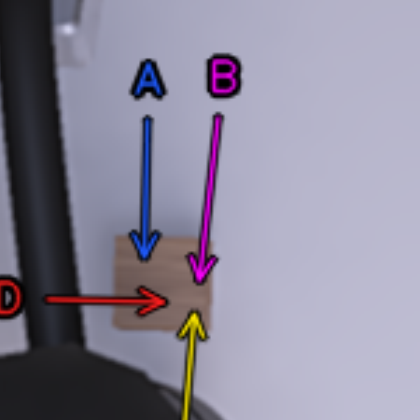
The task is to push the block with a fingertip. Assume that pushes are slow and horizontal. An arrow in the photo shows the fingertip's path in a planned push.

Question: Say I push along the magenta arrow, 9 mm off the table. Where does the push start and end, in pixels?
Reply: From (218, 117) to (199, 279)

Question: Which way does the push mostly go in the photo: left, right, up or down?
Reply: down

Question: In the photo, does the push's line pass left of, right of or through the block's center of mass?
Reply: Right of it

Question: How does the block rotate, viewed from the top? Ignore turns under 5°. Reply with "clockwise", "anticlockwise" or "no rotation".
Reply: clockwise
